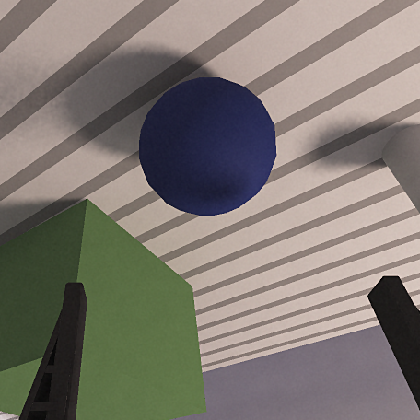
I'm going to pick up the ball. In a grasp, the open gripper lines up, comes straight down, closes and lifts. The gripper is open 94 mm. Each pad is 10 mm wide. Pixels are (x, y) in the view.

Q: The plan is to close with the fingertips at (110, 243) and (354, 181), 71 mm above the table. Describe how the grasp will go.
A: The fingers miss it, and close on air.
